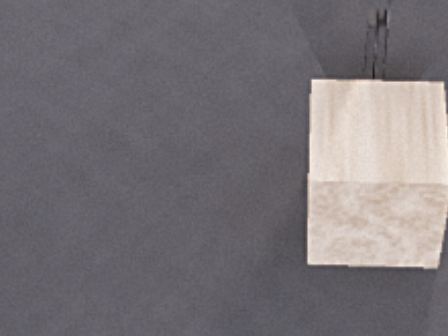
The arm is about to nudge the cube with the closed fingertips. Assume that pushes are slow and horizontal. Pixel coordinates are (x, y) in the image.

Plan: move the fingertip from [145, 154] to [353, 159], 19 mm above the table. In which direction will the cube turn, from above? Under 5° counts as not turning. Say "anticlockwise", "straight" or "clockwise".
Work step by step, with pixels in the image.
In the image, it goes mostly right.
The center of mass is at [374, 173]. Projected to the push's height, it's at [376, 159].
The push's line passes through the center of mass.
Pushing right, through the center of mass, slides it with almost no turn.
Answer: straight
